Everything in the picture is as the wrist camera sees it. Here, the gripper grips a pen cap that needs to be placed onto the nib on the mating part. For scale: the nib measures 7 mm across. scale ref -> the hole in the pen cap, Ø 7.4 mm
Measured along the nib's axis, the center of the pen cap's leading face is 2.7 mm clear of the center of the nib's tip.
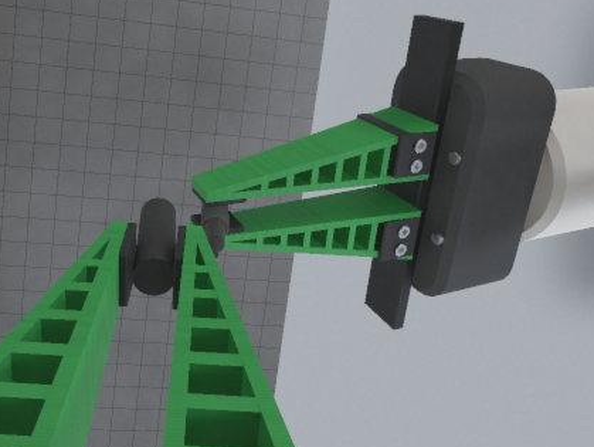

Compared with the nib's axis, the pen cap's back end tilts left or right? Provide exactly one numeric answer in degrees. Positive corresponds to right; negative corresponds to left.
4
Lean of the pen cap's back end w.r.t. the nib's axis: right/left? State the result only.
Right
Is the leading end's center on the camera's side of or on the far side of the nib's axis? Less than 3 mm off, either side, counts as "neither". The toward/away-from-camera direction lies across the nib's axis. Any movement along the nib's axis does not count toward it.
Camera's side
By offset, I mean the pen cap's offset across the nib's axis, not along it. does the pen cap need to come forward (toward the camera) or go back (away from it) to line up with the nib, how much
back, 13.7 mm
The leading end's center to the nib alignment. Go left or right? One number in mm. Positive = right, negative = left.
17.7
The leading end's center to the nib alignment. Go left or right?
Right
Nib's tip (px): (214, 255)
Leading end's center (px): (158, 213)
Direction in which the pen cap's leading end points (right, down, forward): [-0.03, -0.34, 0.94]
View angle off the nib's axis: 31 deg
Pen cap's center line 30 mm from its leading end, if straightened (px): (146, 271)
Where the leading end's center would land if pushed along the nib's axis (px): (159, 209)
